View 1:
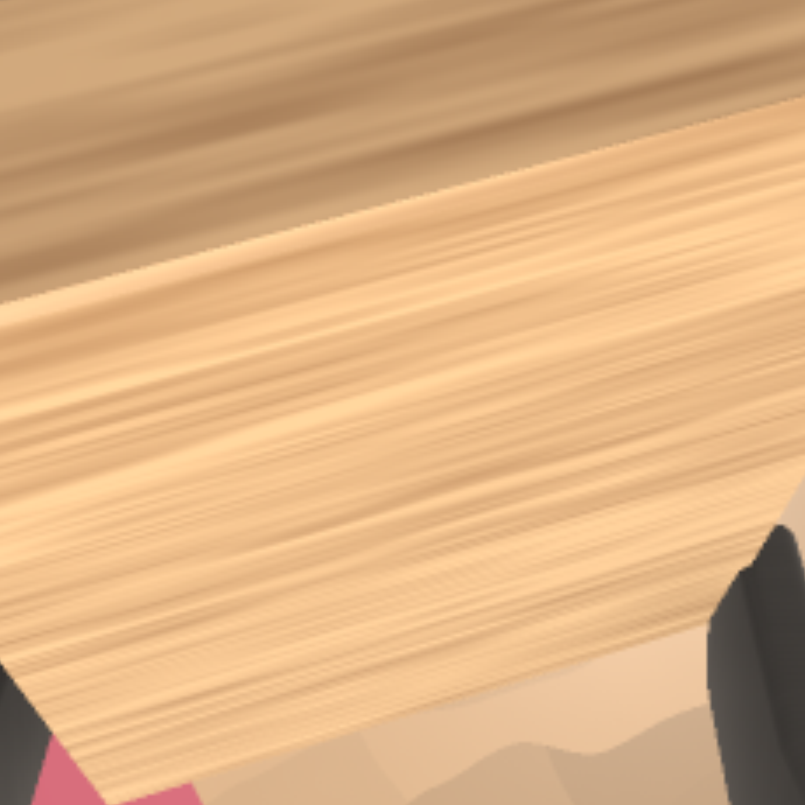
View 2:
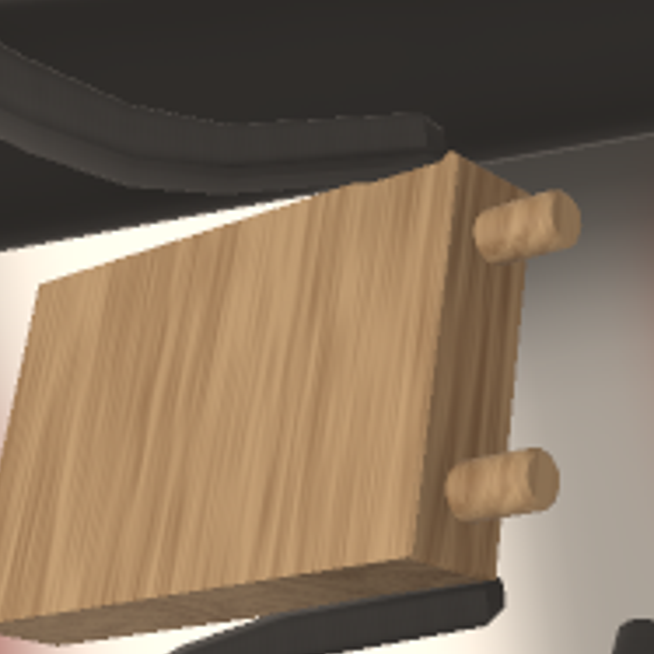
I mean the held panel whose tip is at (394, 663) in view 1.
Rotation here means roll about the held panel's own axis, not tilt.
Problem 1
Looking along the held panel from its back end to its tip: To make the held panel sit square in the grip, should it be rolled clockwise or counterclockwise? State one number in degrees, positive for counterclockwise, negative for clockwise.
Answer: -19.4
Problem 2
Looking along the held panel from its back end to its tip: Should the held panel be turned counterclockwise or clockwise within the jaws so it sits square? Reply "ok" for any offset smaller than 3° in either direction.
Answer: Clockwise
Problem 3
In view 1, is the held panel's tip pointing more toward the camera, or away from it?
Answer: Away
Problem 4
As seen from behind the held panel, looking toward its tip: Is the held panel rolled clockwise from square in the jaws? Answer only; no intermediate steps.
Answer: No
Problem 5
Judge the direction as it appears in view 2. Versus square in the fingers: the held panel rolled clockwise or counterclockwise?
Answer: Clockwise
